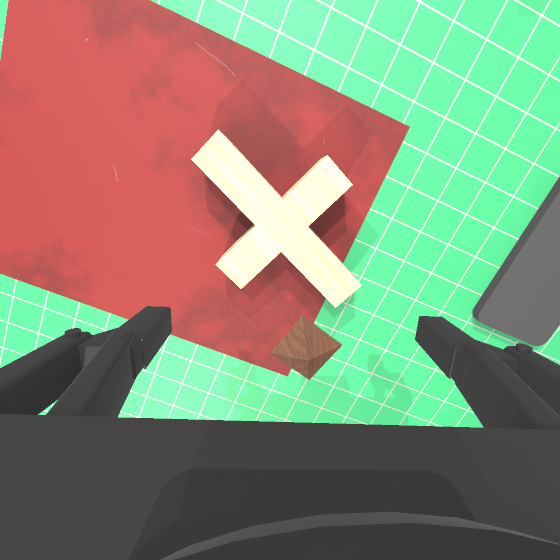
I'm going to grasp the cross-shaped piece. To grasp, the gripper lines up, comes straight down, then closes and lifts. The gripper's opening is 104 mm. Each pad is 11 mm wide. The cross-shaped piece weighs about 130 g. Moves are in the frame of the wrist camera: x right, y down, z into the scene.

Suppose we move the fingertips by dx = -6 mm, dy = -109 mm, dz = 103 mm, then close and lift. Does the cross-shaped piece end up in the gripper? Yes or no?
No

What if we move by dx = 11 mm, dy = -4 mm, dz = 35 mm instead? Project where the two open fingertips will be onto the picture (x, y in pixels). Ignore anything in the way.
(214, 302) and (409, 309)

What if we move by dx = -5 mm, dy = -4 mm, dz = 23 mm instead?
(177, 306) and (386, 313)

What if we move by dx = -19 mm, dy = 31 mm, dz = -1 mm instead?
(126, 392) and (373, 400)
